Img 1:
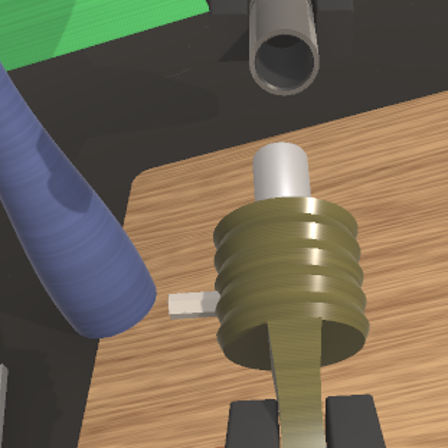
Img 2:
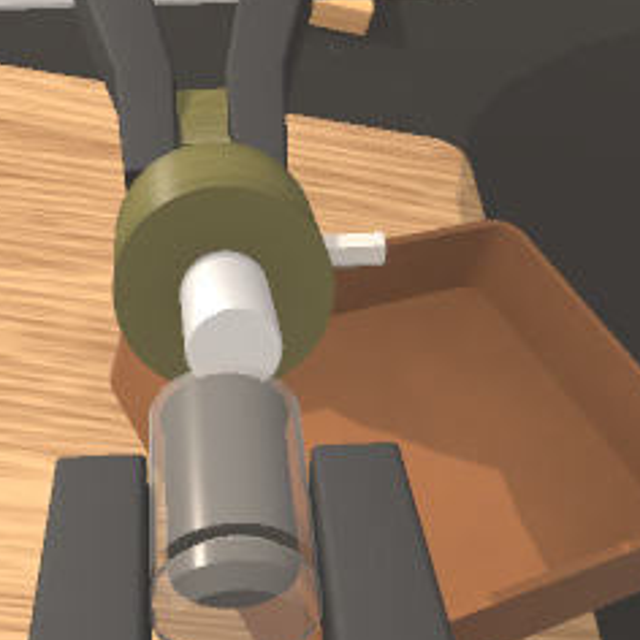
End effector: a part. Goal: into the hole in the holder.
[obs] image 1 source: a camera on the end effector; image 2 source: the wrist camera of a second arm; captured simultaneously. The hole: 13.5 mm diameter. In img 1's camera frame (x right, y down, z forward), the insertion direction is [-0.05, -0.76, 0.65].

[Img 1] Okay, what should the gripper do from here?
Swing the part's tail end 19° toward the viewer, pivoting on its tip. Move the part 2.4 mm to the right and 11.1 mm toward the viewer. Then guide it straight in.
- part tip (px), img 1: (279, 158)
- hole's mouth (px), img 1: (284, 63)
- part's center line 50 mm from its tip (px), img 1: (295, 359)
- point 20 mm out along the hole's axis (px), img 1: (287, 108)
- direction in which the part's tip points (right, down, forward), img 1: [-0.08, -0.93, 0.36]
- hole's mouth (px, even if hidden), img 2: (224, 419)
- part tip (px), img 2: (234, 351)
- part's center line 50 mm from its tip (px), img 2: (213, 228)
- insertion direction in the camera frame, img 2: [0.06, 0.67, -0.74]
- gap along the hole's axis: 22.9 mm
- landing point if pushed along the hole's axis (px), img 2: (244, 483)
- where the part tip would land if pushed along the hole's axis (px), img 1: (277, 105)
